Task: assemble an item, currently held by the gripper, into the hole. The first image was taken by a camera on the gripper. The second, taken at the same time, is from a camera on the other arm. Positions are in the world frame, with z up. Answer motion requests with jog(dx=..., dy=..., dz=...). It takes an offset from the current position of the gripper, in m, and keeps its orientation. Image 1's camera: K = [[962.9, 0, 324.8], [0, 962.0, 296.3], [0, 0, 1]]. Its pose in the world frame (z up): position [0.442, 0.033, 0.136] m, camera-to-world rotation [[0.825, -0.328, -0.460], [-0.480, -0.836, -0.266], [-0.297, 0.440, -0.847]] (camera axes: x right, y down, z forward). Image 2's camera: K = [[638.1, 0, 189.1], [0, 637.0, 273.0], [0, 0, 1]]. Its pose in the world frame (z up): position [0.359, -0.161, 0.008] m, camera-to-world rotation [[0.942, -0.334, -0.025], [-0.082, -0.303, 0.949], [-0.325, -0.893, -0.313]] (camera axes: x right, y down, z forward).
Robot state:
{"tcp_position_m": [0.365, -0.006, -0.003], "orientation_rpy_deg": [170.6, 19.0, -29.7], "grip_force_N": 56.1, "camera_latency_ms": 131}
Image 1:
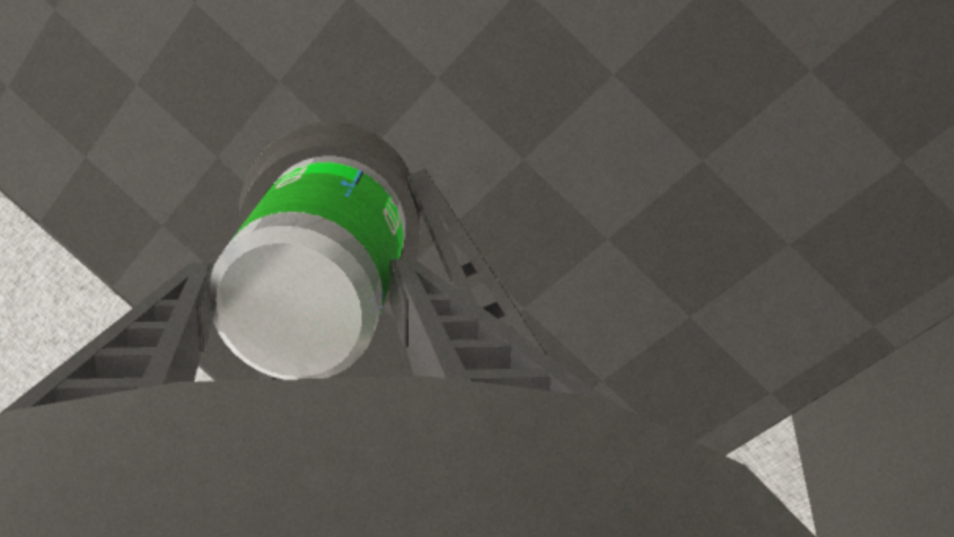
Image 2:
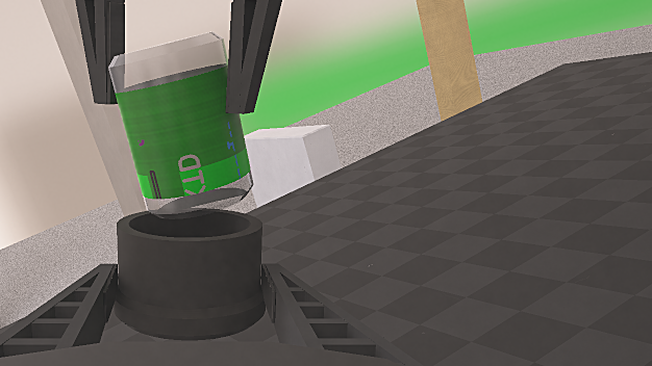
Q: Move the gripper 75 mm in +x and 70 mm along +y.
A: jog(dx=0.075, dy=0.070, dz=0.000)

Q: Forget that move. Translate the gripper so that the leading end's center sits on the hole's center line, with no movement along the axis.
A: jog(dx=-0.003, dy=-0.003, dz=0.001)
